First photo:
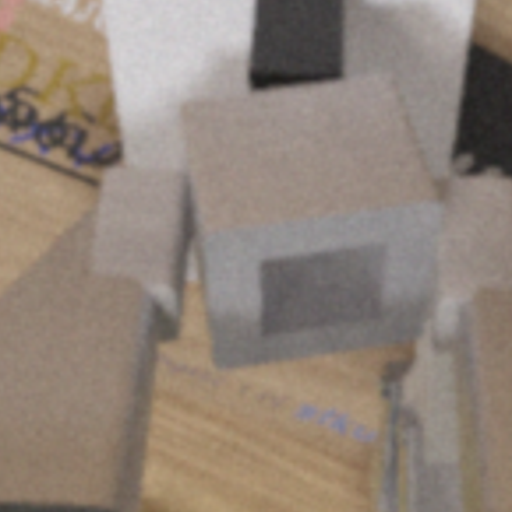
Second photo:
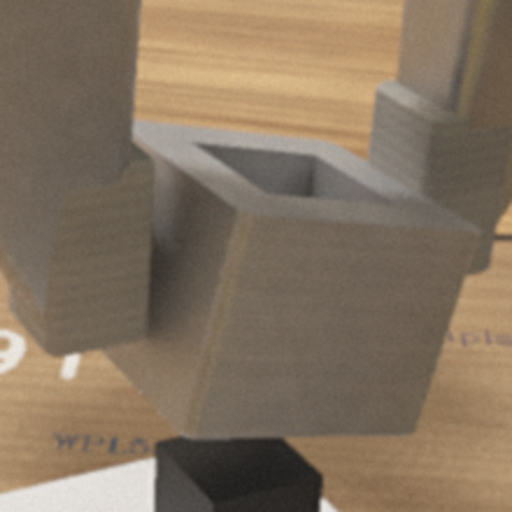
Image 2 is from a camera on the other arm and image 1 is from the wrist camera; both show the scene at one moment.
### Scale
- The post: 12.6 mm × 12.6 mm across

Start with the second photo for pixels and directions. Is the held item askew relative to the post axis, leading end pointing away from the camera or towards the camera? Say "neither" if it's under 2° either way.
Towards

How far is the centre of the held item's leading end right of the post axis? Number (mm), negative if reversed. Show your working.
Leading end at (237,375), post at (238,458)
Gap along the axis ≈ 9.8 mm
Pushed straight on, it lands at (232,460)
Its miss has a component of 5.9 px left
Scale that way ≈ 9.87 px/mm
Offset = 5.9 / 9.87 = 0.6 mm
So: -0.6

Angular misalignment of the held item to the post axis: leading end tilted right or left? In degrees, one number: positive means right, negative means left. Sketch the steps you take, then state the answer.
Leading end at (237,375)
20 mm back along its center line: (290,183)
If it were straight, that would be at (249,185)
The difference has a component of 41.0 px right
At about 10.79 px/mm, that's 41.0 / 10.79 = 3.8 mm
Its back end leans asin(3.8 / 20) = 11° that way, so its leading end points left
So: -11
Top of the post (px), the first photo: (295,107)
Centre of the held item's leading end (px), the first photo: (287,161)
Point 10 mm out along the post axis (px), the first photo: (293,161)
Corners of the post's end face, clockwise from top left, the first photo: (247,71), (344,74), (341,141), (249,139)
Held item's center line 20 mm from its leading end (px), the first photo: (320,284)
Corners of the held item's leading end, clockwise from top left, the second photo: (64,316), (279,323), (419,437), (183,440)
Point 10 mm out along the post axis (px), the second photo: (243,372)
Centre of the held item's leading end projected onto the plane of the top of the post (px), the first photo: (290,108)

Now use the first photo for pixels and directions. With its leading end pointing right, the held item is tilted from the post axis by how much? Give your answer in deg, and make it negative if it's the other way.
-13

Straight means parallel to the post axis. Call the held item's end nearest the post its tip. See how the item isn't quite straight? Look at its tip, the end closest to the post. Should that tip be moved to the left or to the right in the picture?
Right
